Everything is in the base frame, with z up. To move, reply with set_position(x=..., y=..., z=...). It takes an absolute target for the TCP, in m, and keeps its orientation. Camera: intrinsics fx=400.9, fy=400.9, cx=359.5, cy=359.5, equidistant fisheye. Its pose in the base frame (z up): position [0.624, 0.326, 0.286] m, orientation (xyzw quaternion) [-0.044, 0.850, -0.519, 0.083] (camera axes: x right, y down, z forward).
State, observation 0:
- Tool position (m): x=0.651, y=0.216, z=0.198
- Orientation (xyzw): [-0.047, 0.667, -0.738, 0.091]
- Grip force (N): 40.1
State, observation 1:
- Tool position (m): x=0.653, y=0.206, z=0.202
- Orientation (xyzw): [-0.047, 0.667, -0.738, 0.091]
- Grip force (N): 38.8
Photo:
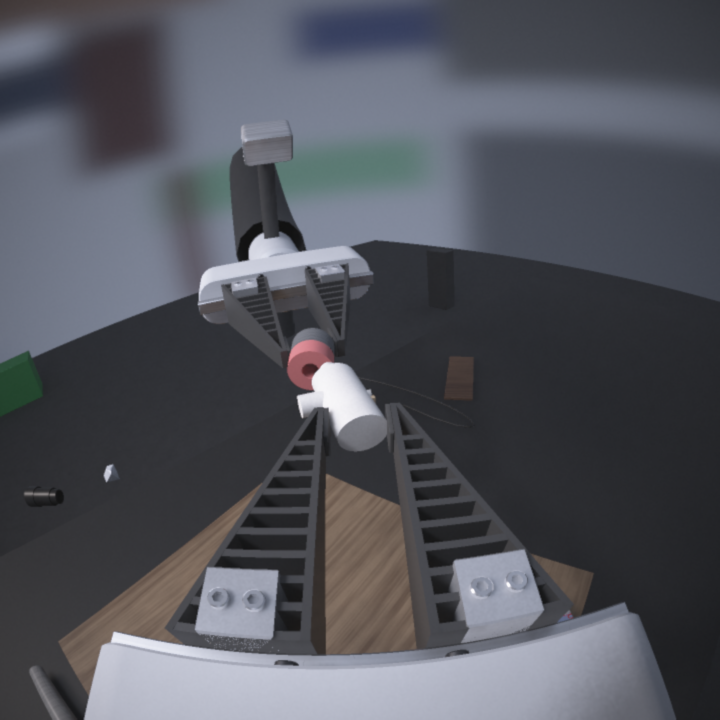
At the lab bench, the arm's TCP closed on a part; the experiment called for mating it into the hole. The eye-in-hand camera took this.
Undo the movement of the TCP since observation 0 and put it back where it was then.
set_position(x=0.651, y=0.216, z=0.198)
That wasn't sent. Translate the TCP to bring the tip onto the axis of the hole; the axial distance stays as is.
set_position(x=0.662, y=0.207, z=0.197)
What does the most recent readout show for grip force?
38.8 N
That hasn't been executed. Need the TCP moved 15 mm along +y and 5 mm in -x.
set_position(x=0.648, y=0.221, z=0.202)
